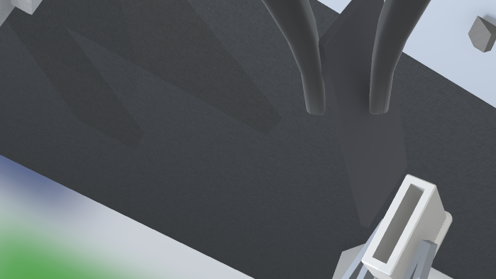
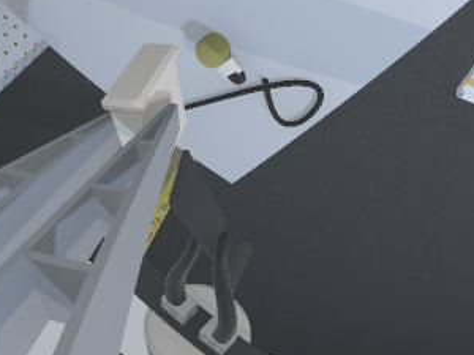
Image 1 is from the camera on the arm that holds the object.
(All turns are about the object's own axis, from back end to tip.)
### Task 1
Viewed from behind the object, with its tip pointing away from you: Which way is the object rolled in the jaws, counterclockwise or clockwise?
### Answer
clockwise
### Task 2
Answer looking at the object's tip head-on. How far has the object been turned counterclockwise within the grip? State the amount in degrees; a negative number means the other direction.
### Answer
30.8
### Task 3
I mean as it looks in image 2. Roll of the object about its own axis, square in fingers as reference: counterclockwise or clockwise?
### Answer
counterclockwise
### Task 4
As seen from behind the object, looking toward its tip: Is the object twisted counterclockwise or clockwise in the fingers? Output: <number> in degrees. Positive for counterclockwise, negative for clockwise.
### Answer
-30.8
